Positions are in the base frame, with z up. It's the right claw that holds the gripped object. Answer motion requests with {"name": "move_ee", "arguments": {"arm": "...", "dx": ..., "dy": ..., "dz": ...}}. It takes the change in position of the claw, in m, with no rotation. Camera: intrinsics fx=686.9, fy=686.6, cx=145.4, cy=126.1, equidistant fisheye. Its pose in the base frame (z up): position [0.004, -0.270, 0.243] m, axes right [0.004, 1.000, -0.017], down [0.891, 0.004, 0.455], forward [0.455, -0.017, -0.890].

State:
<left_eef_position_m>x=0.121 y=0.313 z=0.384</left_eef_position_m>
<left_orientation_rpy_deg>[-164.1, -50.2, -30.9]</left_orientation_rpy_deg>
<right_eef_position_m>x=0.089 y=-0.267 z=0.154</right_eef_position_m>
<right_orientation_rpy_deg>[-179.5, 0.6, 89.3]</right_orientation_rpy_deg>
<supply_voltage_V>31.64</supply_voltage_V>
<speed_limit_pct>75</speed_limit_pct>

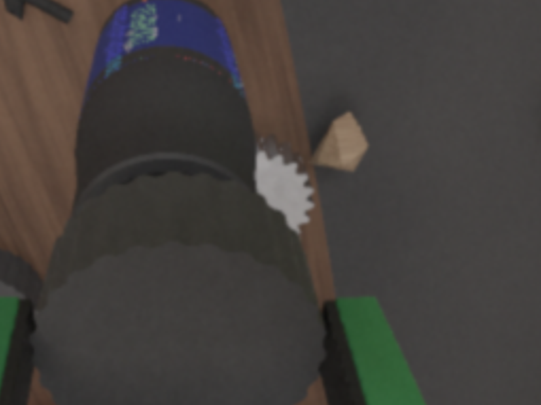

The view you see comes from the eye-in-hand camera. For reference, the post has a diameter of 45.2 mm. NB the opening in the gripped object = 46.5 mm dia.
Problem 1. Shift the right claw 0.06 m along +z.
{"name": "move_ee", "arguments": {"arm": "right", "dx": 0.000, "dy": 0.000, "dz": 0.060}}
